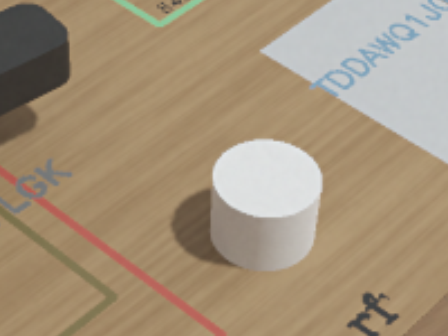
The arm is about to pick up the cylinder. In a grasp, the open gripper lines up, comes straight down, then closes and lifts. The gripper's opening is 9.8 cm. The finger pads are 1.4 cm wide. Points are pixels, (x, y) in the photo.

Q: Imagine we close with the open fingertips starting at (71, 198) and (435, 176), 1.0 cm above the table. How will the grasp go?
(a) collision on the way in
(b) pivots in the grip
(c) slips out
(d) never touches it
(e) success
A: e
